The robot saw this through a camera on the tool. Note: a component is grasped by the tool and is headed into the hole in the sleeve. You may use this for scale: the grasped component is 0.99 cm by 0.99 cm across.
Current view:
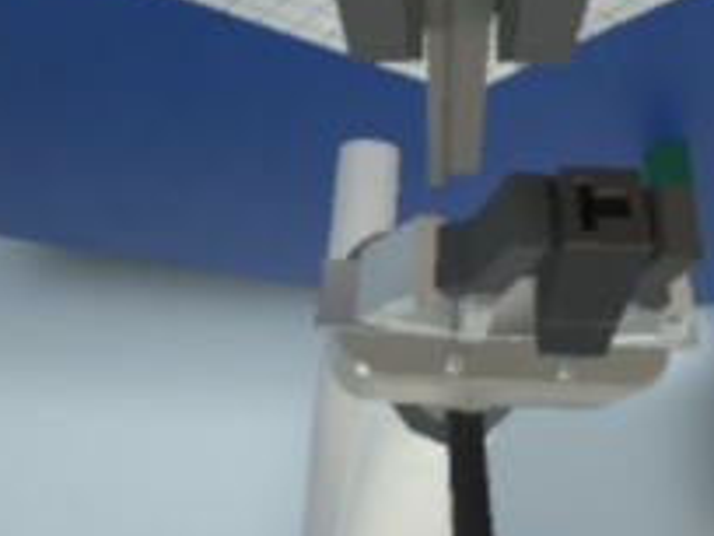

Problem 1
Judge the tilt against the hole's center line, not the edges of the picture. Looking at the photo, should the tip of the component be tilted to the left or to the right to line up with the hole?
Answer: To the right.
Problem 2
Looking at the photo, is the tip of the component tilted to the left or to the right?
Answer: To the left.
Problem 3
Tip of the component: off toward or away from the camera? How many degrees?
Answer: Away, 6°
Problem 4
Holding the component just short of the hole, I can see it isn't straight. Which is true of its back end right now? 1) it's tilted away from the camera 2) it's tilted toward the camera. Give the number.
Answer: 2
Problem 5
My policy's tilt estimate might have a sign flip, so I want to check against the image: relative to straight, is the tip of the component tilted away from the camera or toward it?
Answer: The tip is tilted away from the camera.
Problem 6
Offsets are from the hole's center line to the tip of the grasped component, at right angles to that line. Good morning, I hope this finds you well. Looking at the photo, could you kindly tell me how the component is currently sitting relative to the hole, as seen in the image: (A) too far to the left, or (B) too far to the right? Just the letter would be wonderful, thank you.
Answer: A
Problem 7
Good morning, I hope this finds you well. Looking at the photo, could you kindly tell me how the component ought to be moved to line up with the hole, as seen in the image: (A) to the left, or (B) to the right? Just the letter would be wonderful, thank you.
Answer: B
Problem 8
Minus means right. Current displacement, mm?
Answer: 32 mm
